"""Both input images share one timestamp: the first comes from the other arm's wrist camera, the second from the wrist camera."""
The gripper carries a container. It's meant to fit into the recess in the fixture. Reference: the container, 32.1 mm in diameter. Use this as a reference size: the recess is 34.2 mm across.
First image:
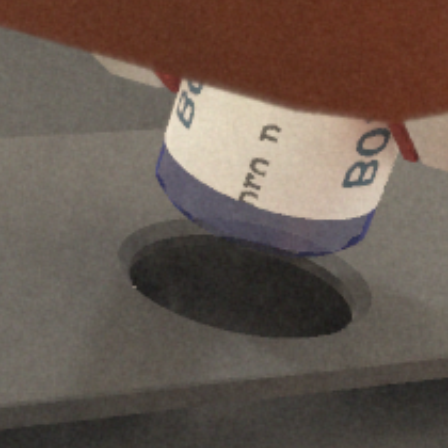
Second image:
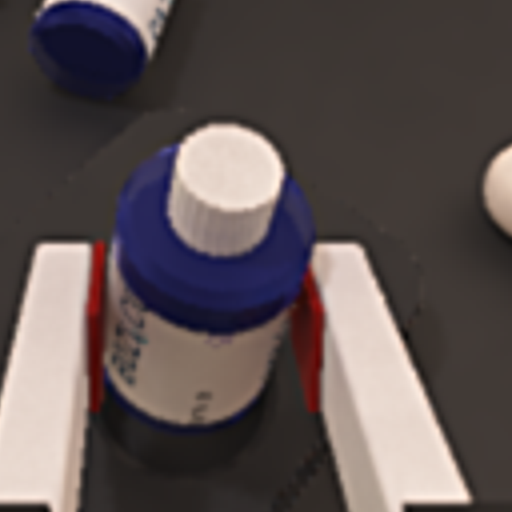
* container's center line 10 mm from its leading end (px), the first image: (278, 147)
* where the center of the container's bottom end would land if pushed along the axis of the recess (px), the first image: (242, 274)
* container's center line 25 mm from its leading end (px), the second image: (198, 289)
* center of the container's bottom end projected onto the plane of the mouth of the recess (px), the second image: (180, 384)
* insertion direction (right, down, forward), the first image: [-0.12, 0.85, 0.52]
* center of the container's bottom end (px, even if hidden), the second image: (181, 358)
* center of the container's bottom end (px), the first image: (257, 207)
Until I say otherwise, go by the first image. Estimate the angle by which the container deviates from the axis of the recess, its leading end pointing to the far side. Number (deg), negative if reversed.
+1
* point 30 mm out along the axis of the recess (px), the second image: (185, 307)
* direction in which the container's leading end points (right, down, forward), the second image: [-0.10, 0.70, 0.71]
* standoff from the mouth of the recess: 11 mm
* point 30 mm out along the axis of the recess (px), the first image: (287, 87)
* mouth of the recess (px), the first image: (244, 275)
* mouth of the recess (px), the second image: (181, 384)
